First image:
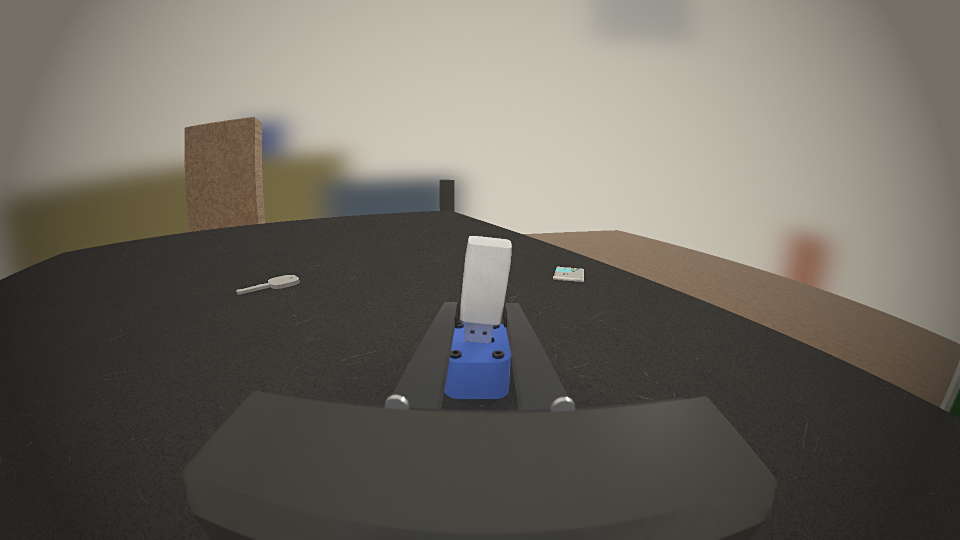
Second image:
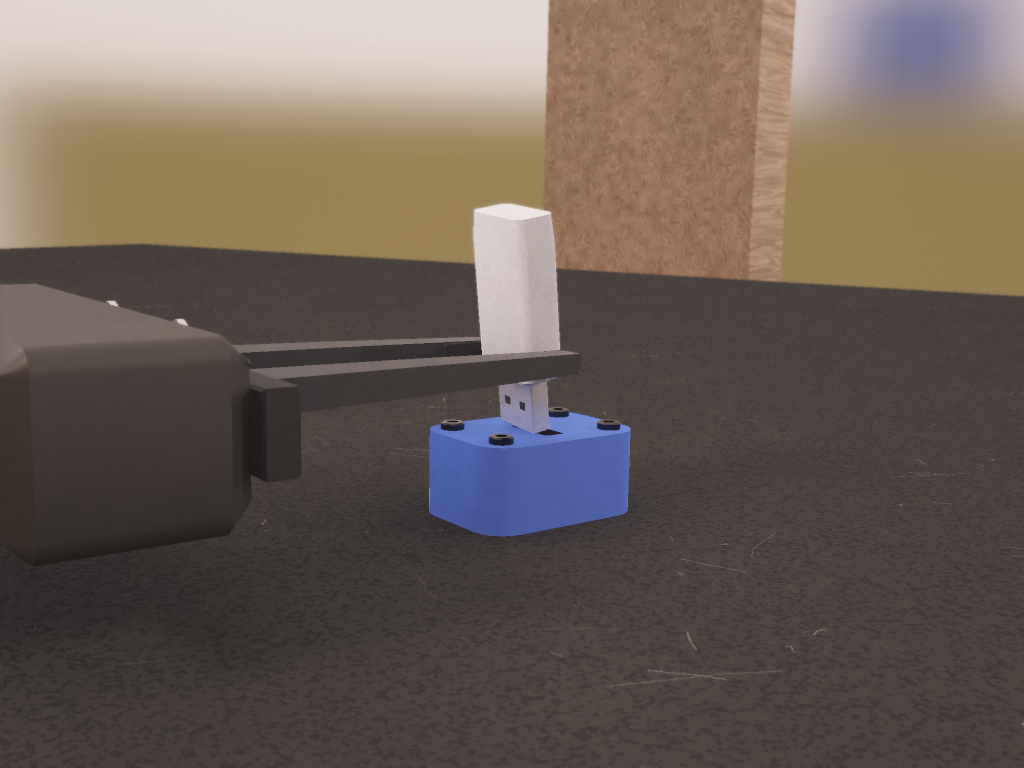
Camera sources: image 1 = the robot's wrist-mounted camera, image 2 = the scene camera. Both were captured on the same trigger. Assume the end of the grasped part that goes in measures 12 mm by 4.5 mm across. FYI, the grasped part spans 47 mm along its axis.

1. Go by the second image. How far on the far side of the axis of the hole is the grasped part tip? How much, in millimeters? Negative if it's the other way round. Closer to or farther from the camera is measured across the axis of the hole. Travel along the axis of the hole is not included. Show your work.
The second image: tip at (524, 424), hole at (537, 429)
The first image: tip at (477, 339), hole at (480, 339)
Let g be the gap along the axis, d the offset away from the second image's camera, and s the offset to the right in the second image
s ≈ -2.7 mm
In the second image it looks 1.0 mm out along the axis: 0.98 g + 0.2 d = 1.0
In the first image it looks -1.5 mm across the axis (right is positive): -0.8 d + 0.61 s = -1.5
Solving: g = 1.1 mm, d = -0.2 mm
So: -0.2
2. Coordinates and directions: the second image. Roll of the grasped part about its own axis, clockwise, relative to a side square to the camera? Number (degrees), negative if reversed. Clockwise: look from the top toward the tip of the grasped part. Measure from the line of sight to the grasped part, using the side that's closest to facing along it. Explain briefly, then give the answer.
Across its tip, its midline runs from (516, 427) to (533, 422)
Square to the camera, that would run from (514, 425) to (535, 424)
So it's rolled about 36° counterclockwise
So: -36
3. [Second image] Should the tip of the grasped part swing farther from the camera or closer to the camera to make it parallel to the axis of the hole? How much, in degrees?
closer, 11 deg
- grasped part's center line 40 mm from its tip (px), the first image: (487, 257)
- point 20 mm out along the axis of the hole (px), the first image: (481, 298)
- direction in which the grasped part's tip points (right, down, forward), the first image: [-0.11, 0.90, 0.43]
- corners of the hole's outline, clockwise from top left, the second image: (510, 426), (528, 423), (564, 433), (546, 435)
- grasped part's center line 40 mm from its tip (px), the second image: (513, 244)
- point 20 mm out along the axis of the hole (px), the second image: (539, 338)
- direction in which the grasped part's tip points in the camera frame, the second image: [0.06, 0.94, 0.34]
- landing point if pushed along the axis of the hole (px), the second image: (524, 429)
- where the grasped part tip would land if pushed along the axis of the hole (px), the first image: (477, 342)
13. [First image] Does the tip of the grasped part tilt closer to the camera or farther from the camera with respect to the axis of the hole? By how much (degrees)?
farther, 10 deg
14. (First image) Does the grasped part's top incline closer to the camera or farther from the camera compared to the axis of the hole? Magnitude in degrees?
closer, 10 deg
